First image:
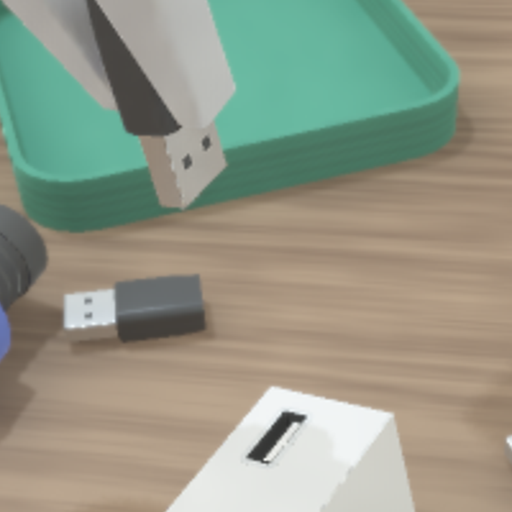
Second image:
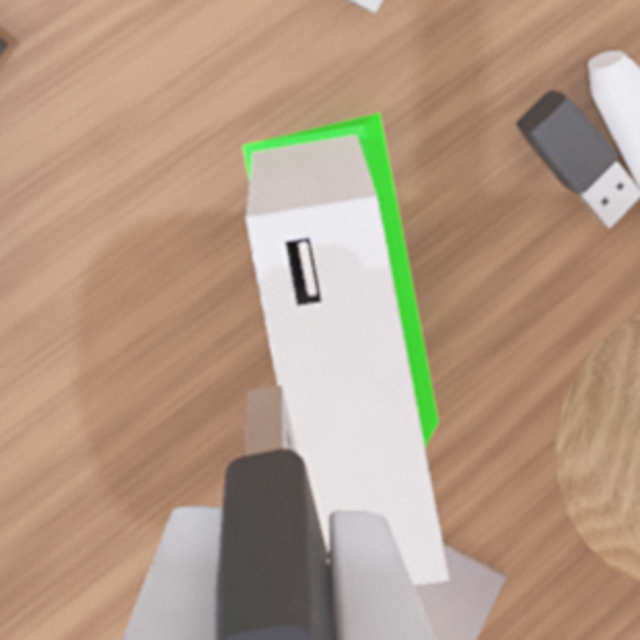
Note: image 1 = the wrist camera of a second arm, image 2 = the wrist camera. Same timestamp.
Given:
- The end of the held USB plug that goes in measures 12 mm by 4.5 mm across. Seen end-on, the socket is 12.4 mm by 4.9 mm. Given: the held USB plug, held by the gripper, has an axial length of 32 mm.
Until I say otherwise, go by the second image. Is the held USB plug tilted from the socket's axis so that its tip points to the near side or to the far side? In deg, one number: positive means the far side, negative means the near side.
0
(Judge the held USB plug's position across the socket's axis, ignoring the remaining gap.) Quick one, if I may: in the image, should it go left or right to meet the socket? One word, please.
right
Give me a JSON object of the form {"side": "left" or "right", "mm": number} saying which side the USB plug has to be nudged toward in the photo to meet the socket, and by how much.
{"side": "right", "mm": 5}
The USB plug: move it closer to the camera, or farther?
Farther
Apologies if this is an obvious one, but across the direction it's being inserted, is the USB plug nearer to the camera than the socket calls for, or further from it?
nearer
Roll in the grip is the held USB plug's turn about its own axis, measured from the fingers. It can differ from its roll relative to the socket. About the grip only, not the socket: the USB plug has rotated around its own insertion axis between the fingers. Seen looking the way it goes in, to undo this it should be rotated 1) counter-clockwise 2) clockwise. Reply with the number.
2
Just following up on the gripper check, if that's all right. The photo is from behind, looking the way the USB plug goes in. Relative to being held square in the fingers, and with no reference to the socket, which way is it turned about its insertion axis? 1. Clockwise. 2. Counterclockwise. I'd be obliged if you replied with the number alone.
2
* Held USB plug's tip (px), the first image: (194,186)
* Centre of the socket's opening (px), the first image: (277,437)
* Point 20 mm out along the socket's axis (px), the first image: (248,341)
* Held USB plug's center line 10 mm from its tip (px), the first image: (176,125)
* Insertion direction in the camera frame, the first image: [0.26, 0.78, 0.58]
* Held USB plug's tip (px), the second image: (275,433)
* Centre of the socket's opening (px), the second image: (303,271)
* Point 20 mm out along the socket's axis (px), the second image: (307,334)
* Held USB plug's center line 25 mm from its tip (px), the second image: (277,626)
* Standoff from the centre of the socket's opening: 46 mm
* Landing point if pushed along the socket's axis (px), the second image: (276,258)
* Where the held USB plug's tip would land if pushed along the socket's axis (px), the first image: (265,419)
